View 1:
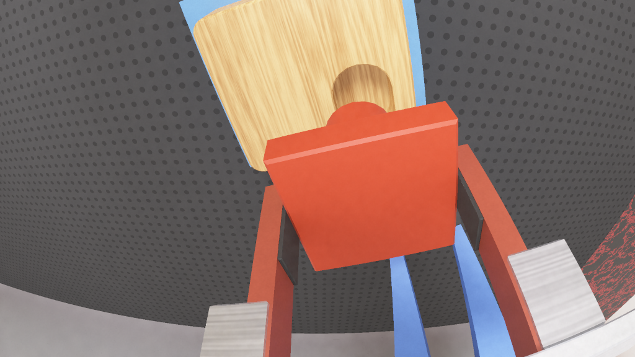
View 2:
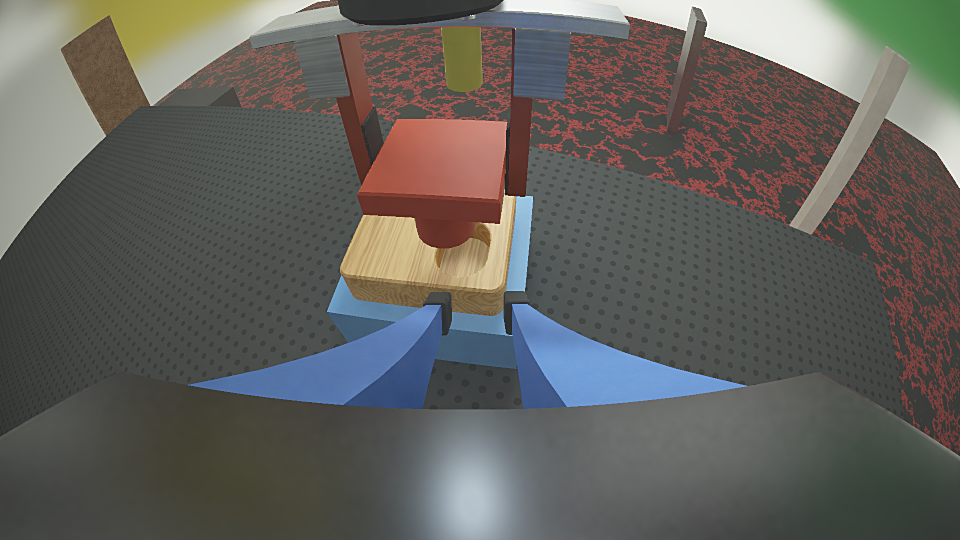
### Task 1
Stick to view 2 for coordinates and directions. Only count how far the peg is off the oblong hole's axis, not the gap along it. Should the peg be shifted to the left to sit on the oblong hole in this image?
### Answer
No
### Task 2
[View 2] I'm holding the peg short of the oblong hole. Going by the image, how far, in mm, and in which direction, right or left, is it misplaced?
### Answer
6.3 mm, left
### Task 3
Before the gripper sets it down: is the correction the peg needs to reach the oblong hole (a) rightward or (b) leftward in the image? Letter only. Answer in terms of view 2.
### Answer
a
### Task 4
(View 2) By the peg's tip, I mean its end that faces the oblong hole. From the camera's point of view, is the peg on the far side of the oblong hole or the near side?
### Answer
The near side
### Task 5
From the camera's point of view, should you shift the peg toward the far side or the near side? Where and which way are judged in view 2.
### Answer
The far side
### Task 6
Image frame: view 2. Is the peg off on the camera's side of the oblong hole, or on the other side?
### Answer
the camera's side
